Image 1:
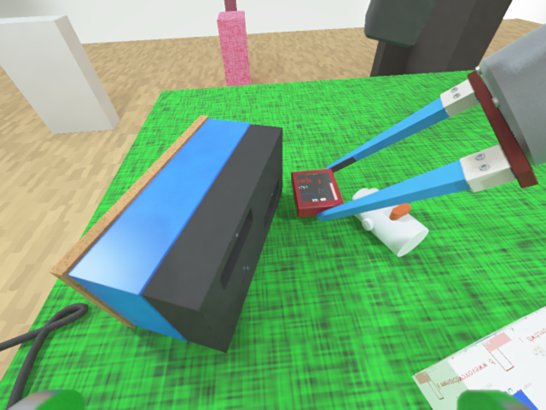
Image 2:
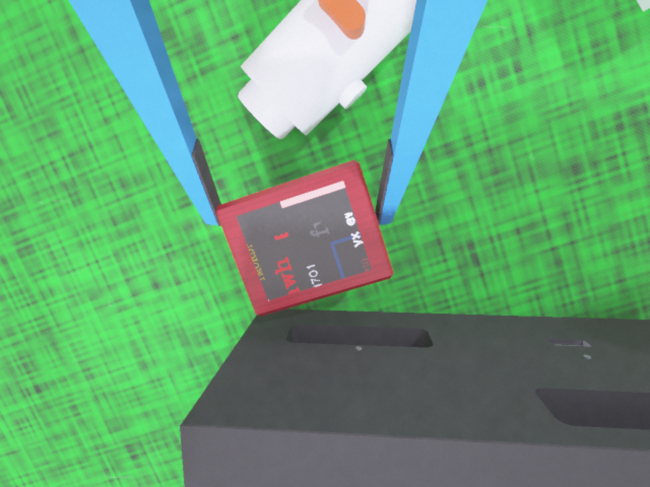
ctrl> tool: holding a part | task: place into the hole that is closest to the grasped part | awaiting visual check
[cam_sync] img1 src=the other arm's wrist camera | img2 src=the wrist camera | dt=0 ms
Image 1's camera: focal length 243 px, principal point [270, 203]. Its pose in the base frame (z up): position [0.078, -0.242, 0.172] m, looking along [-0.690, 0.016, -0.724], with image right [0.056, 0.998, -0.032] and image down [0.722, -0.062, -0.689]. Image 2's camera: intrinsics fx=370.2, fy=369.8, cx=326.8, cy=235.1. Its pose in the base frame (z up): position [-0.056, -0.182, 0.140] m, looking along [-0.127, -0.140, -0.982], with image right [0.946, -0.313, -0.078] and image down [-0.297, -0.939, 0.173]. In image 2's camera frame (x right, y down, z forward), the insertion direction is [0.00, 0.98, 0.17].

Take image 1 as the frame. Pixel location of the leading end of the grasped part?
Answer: [293, 193]
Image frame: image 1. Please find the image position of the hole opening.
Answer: [272, 202]
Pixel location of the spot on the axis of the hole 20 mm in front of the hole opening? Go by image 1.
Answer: [293, 206]
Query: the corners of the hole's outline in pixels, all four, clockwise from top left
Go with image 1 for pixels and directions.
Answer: [278, 178], [278, 190], [264, 230], [263, 218]
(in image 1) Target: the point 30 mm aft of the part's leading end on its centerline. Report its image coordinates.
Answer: [326, 190]
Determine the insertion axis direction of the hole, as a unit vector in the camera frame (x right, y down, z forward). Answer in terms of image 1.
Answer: [-0.96, -0.17, 0.20]
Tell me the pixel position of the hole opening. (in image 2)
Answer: [358, 335]
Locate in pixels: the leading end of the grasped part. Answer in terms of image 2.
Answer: [325, 292]
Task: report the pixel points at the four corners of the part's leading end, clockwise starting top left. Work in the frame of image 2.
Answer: [267, 305], [387, 269], [390, 278], [260, 316]
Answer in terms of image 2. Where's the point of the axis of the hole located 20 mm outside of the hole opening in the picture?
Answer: [359, 281]
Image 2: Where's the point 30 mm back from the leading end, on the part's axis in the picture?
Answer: [296, 210]
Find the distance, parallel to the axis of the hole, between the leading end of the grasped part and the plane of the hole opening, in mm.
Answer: 17.2 mm
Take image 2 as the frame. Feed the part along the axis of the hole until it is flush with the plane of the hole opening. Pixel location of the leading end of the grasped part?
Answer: [325, 339]
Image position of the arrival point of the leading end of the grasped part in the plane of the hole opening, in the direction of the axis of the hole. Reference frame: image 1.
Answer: [275, 190]
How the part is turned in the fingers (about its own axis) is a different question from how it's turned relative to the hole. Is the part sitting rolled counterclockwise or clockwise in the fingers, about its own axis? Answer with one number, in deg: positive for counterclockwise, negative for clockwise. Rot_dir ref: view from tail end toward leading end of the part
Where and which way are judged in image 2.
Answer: -4.6
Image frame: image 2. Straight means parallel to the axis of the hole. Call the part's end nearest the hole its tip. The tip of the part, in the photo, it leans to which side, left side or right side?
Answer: right
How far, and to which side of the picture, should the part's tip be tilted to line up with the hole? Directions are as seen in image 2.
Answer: 18.3° to the left
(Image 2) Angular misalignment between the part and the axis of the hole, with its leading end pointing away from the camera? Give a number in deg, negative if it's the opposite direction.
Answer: +1.3
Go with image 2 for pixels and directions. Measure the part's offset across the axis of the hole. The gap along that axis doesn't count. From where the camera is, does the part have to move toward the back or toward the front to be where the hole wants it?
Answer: back
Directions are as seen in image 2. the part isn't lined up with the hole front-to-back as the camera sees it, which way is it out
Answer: forward, toward the camera
